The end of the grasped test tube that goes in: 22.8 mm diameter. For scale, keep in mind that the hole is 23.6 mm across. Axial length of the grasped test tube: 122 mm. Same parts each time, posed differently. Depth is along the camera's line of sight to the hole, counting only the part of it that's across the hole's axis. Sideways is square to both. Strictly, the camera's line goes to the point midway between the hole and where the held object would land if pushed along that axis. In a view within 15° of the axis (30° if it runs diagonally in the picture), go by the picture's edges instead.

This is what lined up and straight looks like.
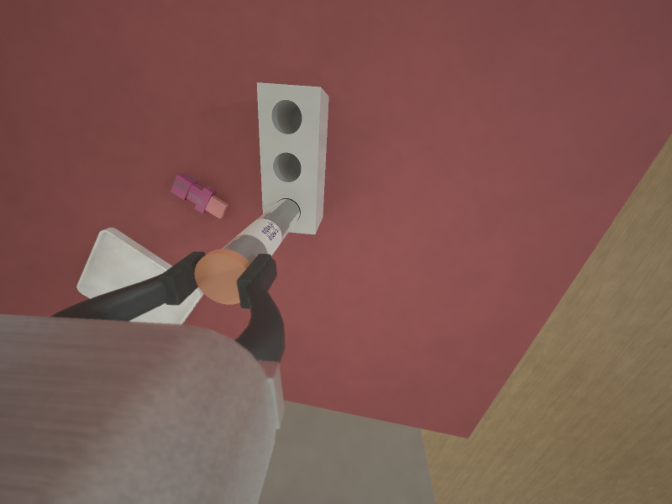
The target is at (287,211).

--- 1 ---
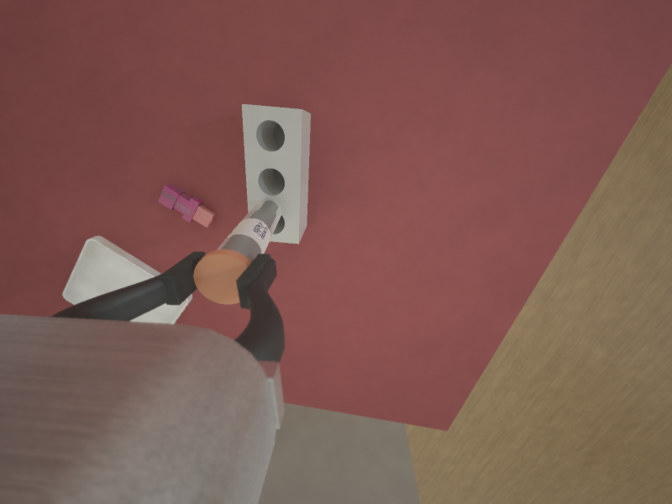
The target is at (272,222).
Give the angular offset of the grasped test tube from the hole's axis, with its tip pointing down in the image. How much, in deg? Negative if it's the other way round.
0
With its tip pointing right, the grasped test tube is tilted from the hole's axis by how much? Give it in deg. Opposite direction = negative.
-5
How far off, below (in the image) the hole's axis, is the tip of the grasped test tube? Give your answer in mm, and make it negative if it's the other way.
-14
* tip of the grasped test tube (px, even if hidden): (268,210)
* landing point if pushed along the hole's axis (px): (271,207)

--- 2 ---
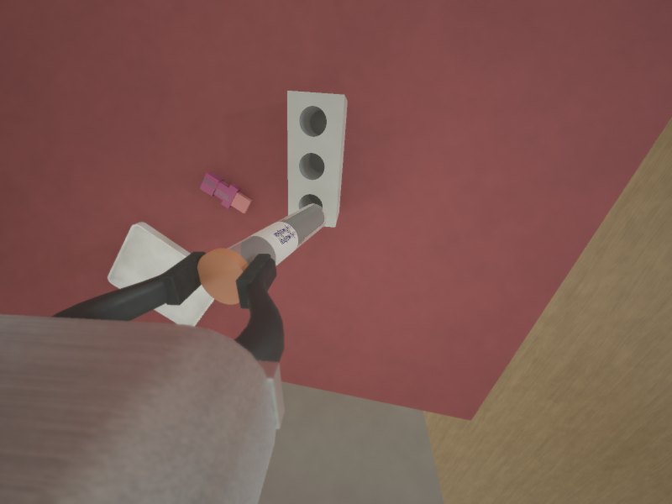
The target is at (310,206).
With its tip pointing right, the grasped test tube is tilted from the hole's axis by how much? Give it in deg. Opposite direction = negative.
+11
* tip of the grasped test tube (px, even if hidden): (314,216)
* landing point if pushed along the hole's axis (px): (319,207)

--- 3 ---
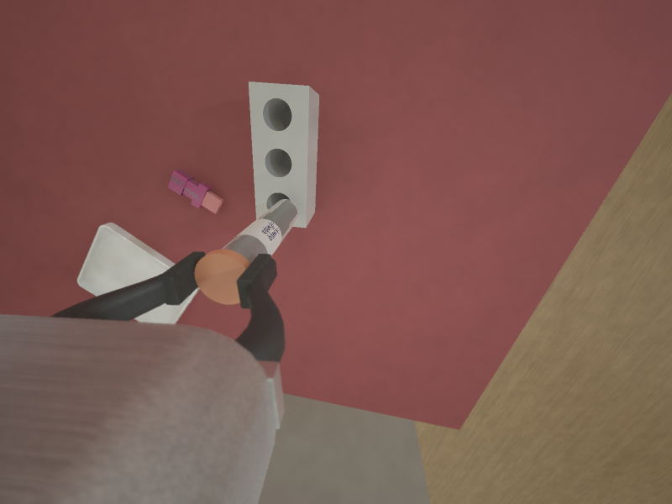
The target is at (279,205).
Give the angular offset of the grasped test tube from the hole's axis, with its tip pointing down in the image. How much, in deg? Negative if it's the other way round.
0
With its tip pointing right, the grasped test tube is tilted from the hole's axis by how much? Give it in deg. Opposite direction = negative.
0
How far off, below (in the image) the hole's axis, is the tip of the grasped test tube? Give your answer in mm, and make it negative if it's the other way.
+2
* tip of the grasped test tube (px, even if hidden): (287,211)
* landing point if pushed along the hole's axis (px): (290,208)

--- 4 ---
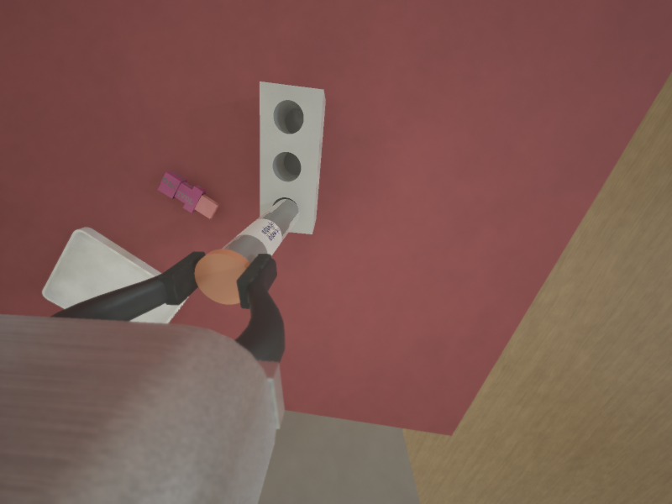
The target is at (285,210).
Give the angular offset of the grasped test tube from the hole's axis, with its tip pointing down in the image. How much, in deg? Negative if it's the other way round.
-2
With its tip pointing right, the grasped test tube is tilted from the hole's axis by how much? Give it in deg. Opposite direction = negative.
+5
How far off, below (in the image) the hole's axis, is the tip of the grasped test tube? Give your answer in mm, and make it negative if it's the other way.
+1
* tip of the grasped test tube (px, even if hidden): (287,211)
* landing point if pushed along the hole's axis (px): (287,211)

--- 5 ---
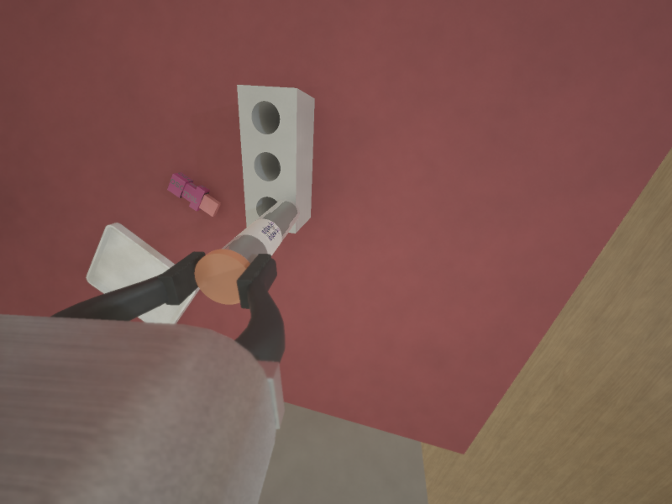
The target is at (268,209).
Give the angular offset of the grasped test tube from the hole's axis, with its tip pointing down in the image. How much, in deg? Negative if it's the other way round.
-1
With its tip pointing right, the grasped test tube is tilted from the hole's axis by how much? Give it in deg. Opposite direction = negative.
-5
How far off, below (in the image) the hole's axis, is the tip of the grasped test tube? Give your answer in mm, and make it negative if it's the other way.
0
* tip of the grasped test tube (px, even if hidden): (287,211)
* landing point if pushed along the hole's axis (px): (288,210)

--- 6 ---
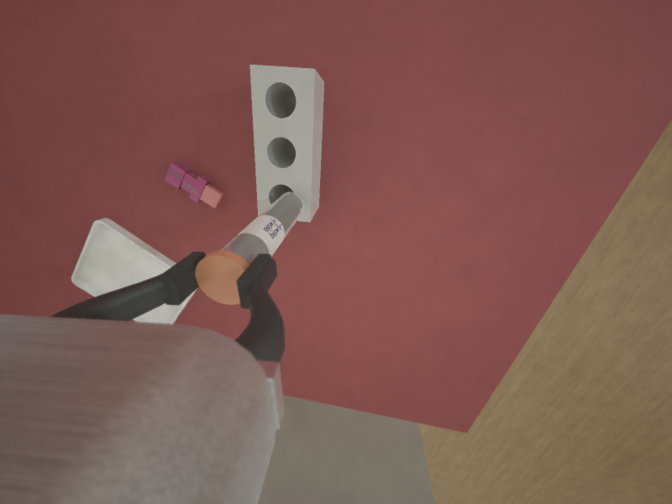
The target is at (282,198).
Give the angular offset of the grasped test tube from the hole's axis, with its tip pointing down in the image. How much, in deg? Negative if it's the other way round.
-3
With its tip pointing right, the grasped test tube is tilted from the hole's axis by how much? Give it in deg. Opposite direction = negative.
+2
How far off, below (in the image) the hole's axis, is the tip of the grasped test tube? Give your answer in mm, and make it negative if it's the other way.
+5
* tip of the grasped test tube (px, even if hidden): (291,204)
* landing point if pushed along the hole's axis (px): (292,204)

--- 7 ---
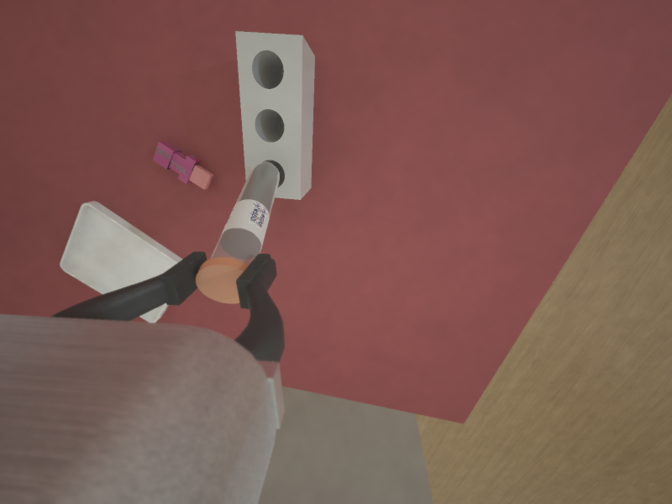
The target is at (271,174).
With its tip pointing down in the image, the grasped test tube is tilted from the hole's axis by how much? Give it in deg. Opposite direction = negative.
-18
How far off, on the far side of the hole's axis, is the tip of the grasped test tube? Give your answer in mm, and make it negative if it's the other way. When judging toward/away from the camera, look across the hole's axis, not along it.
+1
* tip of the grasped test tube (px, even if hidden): (265,174)
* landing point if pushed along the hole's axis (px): (268,172)
